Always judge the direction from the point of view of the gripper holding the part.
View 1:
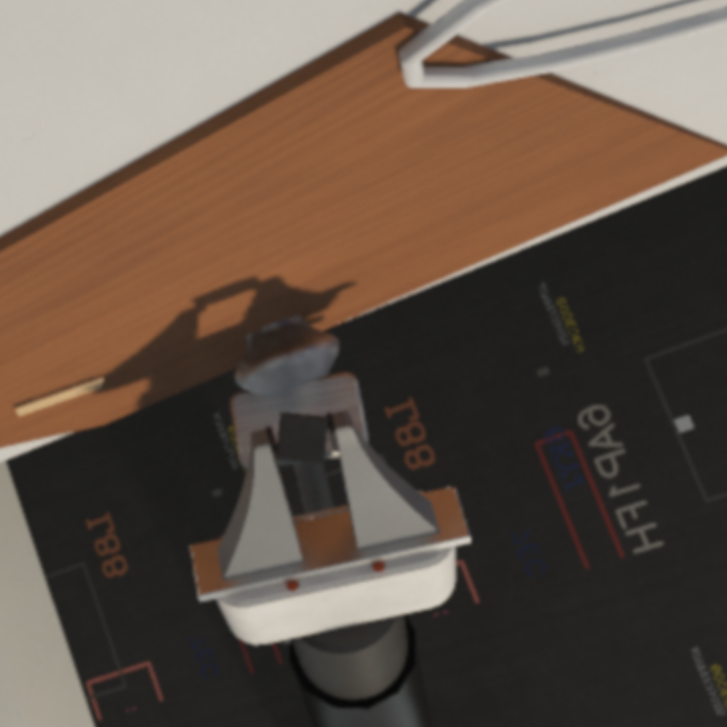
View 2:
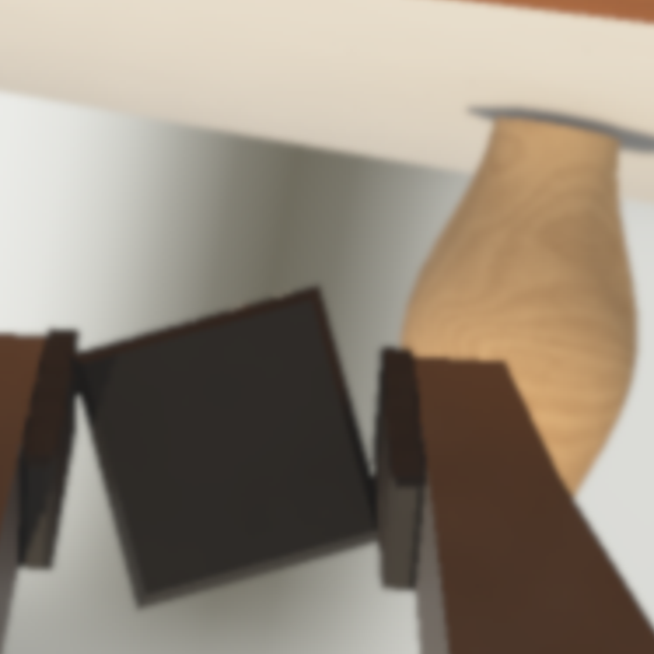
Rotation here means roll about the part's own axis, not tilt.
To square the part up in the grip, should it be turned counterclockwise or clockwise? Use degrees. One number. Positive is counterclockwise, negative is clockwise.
-19
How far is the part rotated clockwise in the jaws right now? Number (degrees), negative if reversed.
-19
